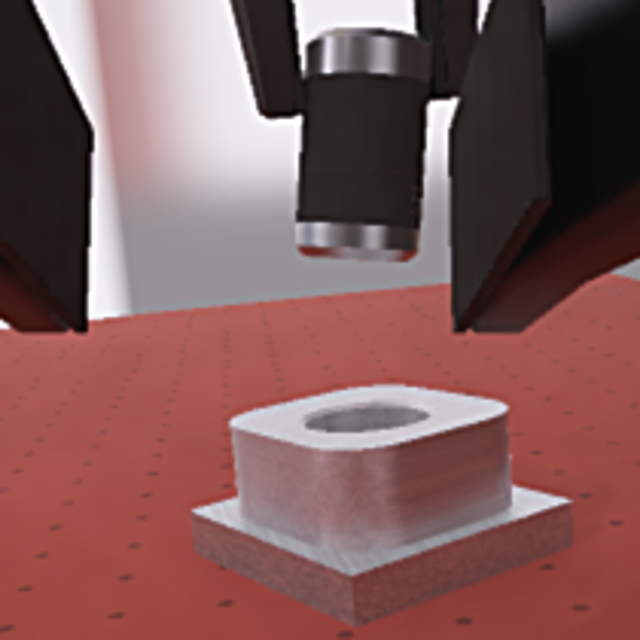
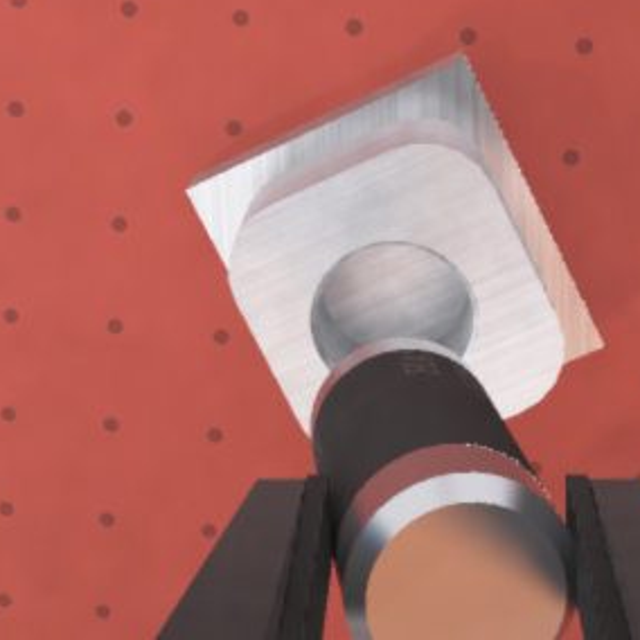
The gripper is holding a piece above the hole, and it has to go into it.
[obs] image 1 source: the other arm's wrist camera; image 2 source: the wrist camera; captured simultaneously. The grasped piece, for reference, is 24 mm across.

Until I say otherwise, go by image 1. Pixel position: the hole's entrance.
[367, 415]
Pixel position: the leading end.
[356, 259]
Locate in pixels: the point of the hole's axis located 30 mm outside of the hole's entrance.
[354, 265]
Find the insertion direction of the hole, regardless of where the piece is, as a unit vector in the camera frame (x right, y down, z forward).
[0.09, 0.98, 0.20]
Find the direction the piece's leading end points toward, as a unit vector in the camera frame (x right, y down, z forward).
[-0.05, 0.99, 0.12]
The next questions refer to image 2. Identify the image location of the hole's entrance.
[394, 321]
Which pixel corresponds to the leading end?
[397, 418]
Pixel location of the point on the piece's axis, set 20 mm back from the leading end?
[425, 491]
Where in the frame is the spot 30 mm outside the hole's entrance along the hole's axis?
[395, 410]
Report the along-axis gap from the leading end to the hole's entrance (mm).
31.2
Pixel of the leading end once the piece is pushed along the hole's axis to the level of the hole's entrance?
[396, 325]
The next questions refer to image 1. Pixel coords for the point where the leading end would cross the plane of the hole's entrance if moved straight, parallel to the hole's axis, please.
[369, 416]
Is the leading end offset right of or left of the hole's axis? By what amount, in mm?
0.4 mm right
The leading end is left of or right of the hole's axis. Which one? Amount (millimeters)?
0.4 mm right
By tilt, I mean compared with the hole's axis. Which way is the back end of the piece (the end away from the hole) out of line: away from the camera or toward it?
Away from the camera
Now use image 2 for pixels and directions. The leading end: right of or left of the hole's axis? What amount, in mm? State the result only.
0.3 mm right
